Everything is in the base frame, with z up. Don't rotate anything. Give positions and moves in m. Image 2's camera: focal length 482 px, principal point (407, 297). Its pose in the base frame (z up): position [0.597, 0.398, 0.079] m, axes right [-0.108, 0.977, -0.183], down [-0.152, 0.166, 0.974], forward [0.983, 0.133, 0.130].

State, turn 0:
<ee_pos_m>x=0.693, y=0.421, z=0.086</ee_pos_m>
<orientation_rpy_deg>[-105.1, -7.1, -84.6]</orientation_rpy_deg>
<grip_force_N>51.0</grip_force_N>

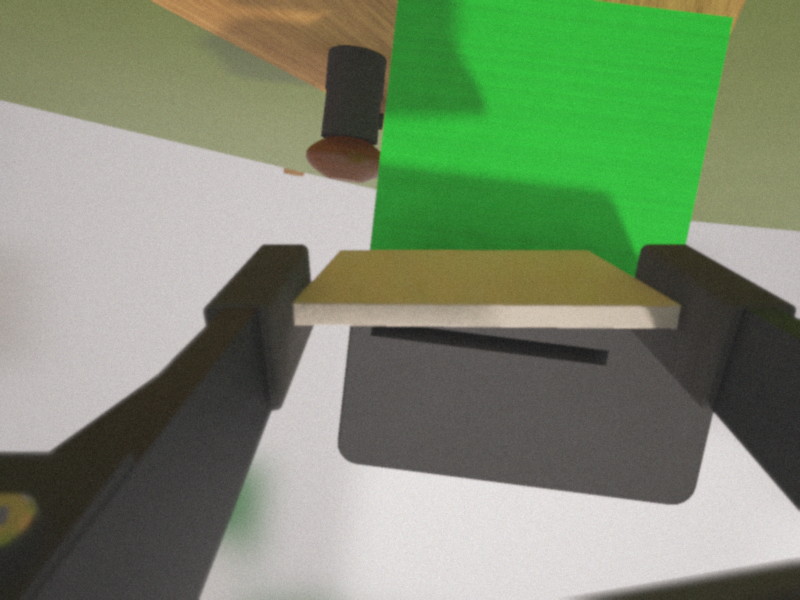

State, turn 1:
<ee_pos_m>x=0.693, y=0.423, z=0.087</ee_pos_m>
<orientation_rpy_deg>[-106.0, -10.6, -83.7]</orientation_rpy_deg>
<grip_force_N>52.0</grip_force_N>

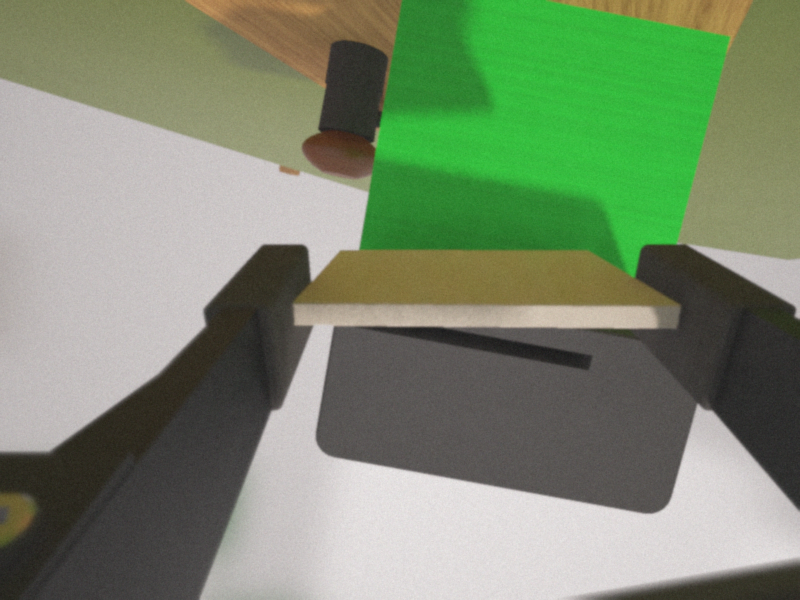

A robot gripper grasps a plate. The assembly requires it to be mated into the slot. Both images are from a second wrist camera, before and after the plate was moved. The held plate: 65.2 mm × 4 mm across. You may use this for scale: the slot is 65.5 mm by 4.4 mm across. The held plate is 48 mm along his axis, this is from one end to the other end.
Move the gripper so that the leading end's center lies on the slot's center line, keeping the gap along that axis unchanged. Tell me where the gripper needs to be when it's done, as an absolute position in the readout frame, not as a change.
x=0.692, y=0.431, z=0.109

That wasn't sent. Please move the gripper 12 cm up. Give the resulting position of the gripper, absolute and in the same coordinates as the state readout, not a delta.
x=0.693, y=0.423, z=0.207

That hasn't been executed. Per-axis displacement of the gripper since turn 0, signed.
x=0.000, y=0.002, z=0.001
